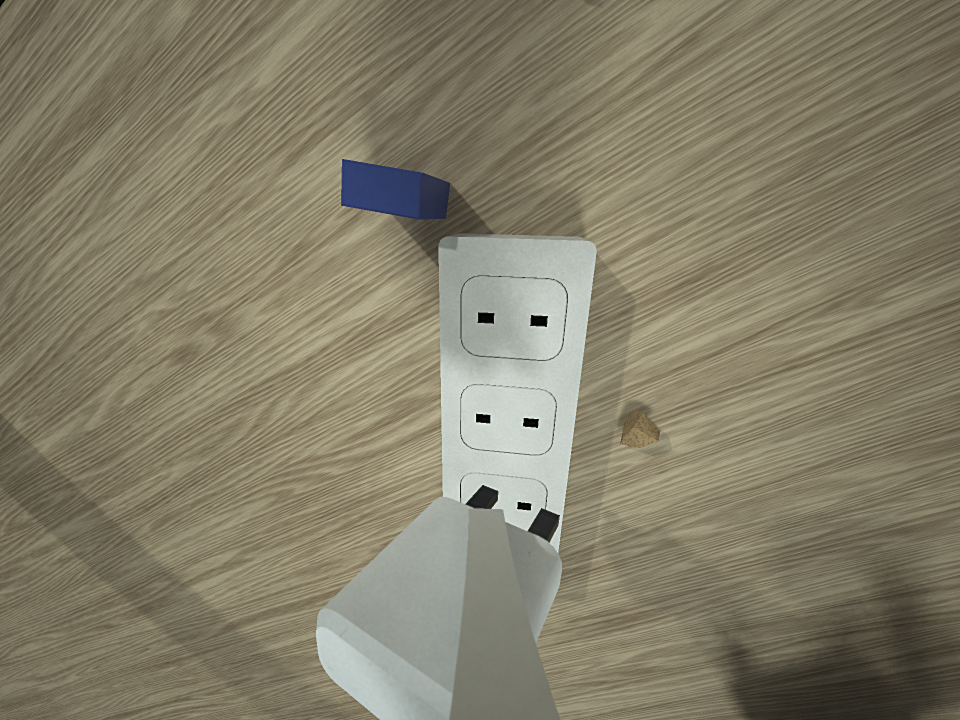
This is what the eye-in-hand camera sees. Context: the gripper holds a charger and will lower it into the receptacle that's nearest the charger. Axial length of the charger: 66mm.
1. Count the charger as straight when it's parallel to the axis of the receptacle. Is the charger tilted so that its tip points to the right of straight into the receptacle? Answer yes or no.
yes

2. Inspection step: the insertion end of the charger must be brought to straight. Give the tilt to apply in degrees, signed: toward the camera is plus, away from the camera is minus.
2.4°

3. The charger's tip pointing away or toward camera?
away

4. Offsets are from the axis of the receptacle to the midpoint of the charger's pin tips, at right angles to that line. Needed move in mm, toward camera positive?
2.6 mm

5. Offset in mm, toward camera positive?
-2.6 mm

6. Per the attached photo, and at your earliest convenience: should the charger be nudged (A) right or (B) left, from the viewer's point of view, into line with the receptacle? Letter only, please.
B
